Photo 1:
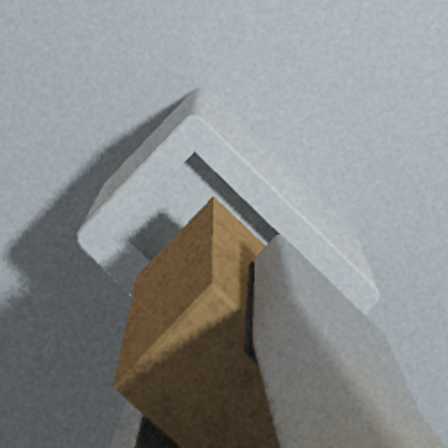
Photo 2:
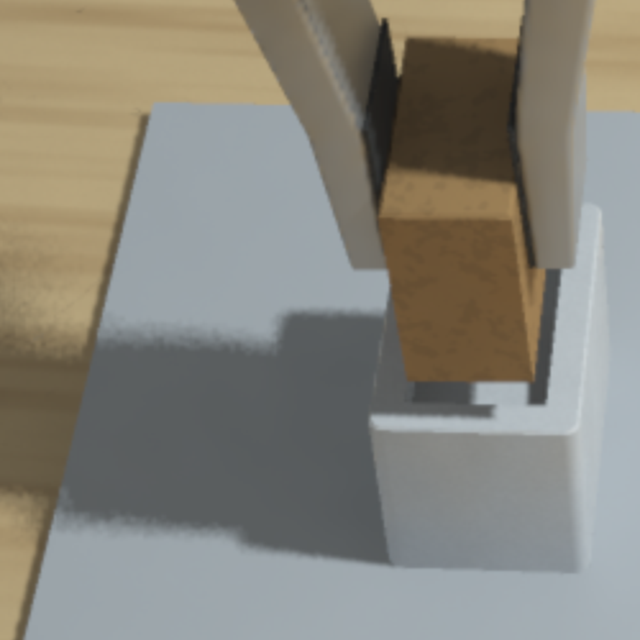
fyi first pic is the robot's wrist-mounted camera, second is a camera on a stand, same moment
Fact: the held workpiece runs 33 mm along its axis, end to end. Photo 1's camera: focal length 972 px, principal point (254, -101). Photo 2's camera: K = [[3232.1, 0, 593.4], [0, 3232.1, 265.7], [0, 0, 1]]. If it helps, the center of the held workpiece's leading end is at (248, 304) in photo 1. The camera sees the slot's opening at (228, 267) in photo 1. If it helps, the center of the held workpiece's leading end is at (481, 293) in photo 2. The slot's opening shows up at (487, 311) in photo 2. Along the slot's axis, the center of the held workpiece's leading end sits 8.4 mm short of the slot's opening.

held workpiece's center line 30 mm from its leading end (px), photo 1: (256, 410)
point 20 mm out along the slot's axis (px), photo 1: (226, 316)
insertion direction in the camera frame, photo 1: [-0.02, 0.04, 1.00]
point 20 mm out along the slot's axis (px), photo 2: (477, 209)
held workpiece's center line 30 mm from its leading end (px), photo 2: (459, 141)
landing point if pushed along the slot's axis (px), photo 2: (486, 335)
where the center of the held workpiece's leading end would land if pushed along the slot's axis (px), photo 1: (248, 284)
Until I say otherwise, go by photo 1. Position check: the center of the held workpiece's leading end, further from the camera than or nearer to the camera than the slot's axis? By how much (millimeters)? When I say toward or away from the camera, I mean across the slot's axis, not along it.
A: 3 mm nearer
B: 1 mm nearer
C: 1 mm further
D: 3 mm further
D
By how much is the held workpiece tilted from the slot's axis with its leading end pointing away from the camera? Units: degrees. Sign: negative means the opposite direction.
-2.5
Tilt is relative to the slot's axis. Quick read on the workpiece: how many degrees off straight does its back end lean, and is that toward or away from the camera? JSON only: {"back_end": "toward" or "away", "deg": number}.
{"back_end": "away", "deg": 2.5}
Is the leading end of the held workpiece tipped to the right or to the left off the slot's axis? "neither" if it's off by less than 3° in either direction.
neither
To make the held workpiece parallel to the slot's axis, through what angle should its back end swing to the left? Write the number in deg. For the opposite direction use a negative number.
1.3
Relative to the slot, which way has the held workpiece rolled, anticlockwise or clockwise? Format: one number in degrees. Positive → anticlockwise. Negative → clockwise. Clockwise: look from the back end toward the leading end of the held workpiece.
0.0
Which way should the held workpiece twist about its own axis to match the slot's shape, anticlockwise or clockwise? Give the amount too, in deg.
0.0°
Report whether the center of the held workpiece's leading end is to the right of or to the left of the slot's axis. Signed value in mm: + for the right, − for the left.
3
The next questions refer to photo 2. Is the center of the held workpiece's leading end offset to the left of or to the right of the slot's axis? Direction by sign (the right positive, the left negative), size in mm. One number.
-1
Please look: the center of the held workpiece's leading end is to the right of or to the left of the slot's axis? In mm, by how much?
left, 1 mm
